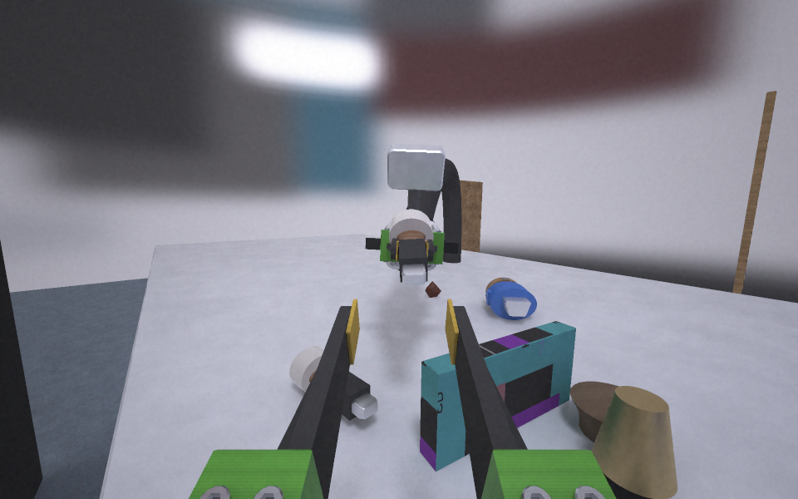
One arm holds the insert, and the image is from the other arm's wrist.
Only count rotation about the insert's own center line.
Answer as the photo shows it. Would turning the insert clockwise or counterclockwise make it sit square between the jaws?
clockwise
